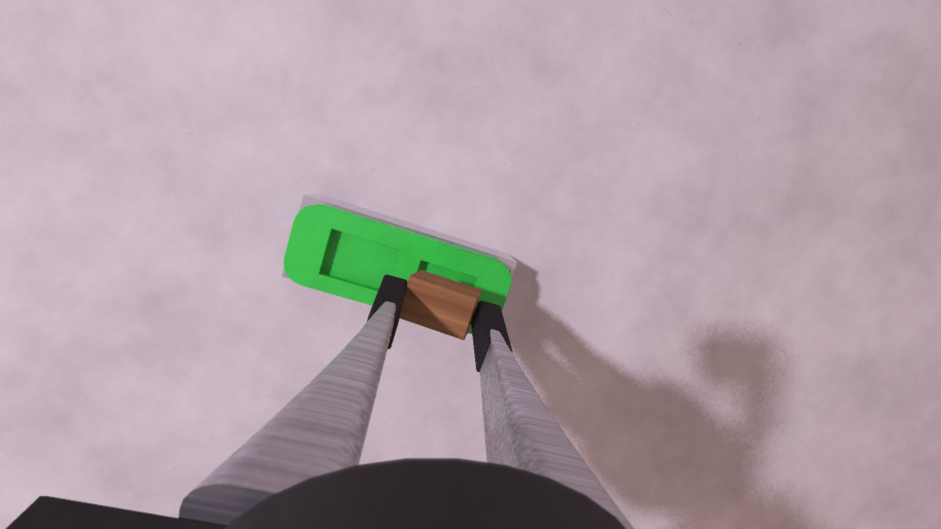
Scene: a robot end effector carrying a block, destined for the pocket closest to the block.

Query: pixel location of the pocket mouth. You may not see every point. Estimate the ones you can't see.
(443, 286)

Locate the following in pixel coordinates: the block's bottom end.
(445, 298)

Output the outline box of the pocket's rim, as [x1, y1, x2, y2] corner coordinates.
[409, 259, 477, 313]

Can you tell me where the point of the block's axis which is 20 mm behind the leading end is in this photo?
(437, 307)

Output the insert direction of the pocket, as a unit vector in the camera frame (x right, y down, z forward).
[-0.09, -0.17, 0.98]

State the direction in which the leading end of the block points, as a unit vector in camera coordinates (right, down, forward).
[0.11, -0.10, 0.99]

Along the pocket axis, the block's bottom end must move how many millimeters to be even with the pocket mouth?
Unclear from nearly end-on: roughly 9 to 32 mm. A look from the side would help.

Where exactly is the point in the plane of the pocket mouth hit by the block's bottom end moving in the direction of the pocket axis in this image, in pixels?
(444, 285)

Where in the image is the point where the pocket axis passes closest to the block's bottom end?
(444, 300)

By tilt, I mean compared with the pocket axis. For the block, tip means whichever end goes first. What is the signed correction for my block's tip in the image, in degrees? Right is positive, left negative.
-11.2°

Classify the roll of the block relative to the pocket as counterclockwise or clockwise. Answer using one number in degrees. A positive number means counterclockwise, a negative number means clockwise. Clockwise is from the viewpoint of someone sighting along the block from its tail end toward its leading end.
+0.8

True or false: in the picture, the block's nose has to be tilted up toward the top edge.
True

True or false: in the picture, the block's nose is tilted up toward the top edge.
False

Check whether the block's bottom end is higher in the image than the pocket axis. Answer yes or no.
yes

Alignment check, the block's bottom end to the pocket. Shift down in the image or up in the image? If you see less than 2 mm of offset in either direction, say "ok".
ok

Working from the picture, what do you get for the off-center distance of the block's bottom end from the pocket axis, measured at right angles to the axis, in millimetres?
1 mm
